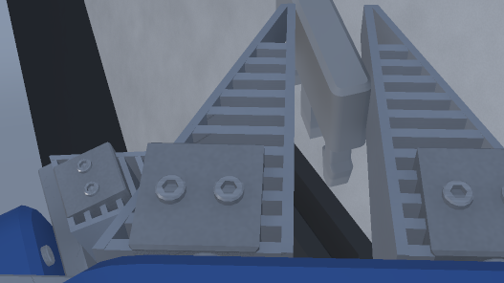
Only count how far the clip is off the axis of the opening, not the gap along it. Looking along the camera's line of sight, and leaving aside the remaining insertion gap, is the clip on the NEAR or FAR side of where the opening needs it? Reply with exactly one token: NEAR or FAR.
FAR
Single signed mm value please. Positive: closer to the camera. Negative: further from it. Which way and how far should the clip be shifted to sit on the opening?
2.7
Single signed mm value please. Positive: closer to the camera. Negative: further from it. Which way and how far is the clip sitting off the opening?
-2.7
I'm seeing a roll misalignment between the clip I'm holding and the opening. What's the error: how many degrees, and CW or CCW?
16° CW
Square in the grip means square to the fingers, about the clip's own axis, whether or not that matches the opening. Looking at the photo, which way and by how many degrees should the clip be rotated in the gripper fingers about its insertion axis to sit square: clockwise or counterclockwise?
clockwise, 17°
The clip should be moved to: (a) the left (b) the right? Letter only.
a
